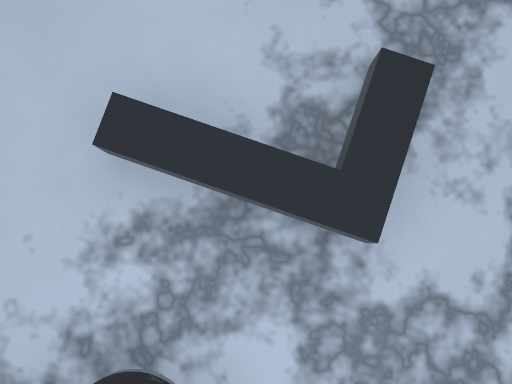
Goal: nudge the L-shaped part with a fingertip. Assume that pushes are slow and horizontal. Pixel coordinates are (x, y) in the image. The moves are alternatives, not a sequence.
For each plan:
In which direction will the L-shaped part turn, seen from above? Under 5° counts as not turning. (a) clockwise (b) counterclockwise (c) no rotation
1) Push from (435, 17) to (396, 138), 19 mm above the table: a
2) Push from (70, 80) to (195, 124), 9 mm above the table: c
